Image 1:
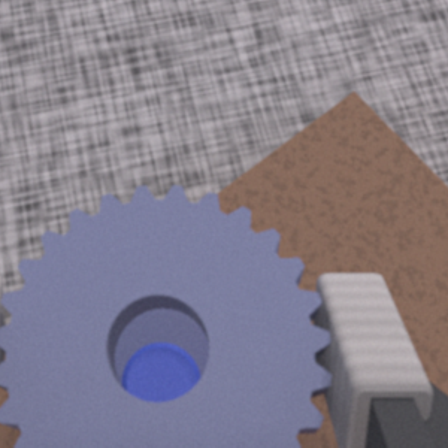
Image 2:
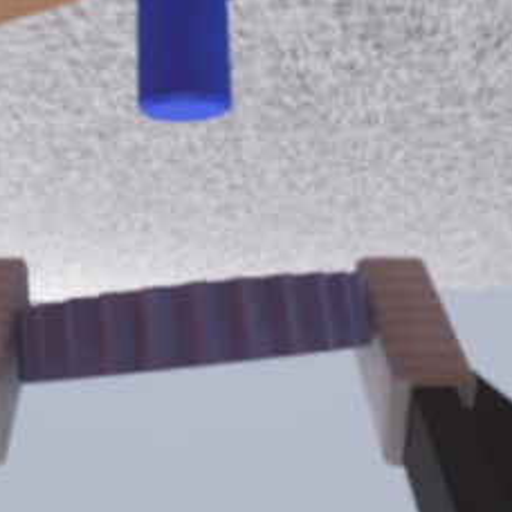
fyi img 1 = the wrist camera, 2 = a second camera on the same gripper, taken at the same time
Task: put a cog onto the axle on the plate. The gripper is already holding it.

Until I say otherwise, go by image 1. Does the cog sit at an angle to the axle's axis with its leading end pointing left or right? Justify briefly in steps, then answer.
Leading end at (162, 357)
10 mm back along its center line: (156, 345)
If it were straight, that would be at (163, 344)
The difference has a component of 6.6 px left
At about 7.8 px/mm, that's 6.6 / 7.8 = 0.8 mm
Its rear end leans asin(0.8 / 10) = 5° that way, so its leading end points right
So: right

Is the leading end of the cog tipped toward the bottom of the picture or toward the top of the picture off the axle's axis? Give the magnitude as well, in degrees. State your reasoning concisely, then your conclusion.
Leading end at (162, 357)
10 mm back along its center line: (156, 345)
If it were straight, that would be at (163, 344)
The difference has a component of 0.5 px toward the bottom of the picture
At about 8.07 px/mm, that's 0.5 / 8.07 = 0.1 mm
Its rear end leans asin(0.1 / 10) = 1° that way, so its leading end points toward the top of the picture
So: 1° up
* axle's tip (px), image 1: (161, 383)
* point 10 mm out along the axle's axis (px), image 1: (161, 373)
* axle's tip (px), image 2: (184, 112)
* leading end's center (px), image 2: (188, 294)
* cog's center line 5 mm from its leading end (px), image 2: (193, 334)
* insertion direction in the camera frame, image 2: [-0.02, -0.95, 0.32]
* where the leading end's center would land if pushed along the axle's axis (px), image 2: (184, 112)
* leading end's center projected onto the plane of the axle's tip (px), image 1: (161, 383)
